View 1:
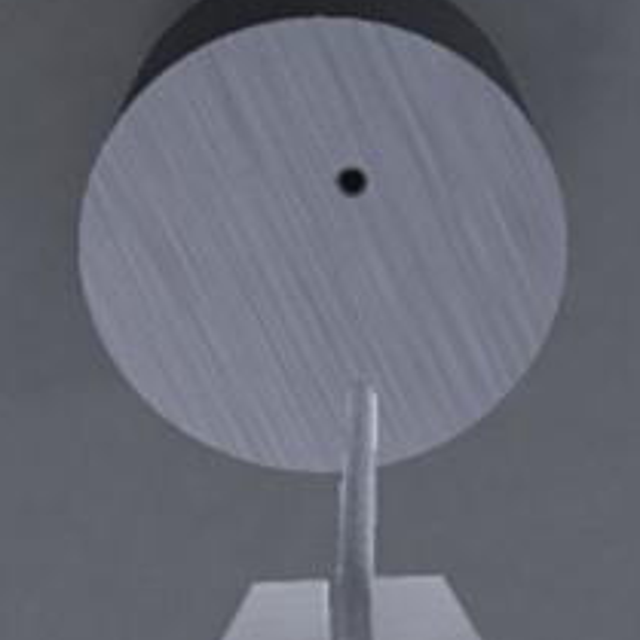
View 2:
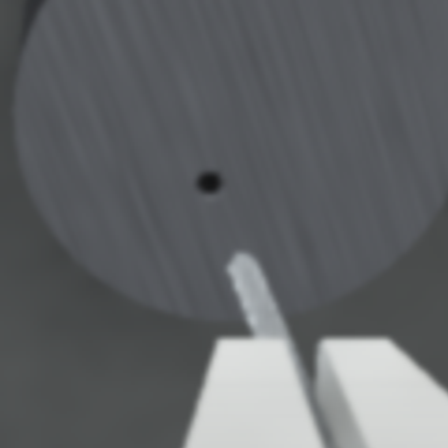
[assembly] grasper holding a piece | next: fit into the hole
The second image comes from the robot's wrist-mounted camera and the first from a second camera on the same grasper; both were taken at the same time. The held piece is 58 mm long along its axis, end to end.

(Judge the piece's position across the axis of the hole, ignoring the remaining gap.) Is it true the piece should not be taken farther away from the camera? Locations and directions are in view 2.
No

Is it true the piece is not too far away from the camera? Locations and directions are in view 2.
Yes

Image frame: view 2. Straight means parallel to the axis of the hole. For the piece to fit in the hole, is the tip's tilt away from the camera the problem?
Yes

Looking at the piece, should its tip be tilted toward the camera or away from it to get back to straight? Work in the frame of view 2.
toward
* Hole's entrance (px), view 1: [351, 182]
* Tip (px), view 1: [362, 376]
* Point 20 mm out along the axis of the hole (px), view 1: [353, 237]
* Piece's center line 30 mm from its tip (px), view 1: [355, 556]
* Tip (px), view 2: [237, 254]
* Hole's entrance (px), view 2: [210, 185]
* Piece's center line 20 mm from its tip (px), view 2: [265, 320]
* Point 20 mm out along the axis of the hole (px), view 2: [222, 244]
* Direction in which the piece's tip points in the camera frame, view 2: [-0.04, -0.37, 0.93]
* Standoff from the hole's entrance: 40.2 mm
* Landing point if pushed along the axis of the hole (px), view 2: [210, 131]
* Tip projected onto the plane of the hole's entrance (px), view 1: [356, 239]

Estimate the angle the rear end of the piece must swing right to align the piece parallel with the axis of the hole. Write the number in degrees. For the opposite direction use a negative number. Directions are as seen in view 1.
+2

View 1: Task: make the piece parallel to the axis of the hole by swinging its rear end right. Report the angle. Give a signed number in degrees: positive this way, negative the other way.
+2
